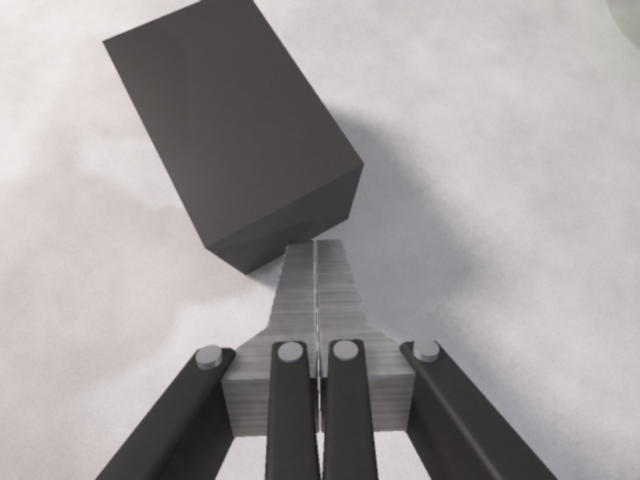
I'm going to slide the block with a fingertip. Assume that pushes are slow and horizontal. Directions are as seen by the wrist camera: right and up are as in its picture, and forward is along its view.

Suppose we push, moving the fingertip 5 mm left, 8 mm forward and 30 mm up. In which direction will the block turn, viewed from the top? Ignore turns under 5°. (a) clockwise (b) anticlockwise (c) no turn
b

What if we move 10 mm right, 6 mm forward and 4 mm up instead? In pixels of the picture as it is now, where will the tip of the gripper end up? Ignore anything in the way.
(342, 250)

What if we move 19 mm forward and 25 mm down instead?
(316, 316)

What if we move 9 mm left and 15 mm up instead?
(289, 217)
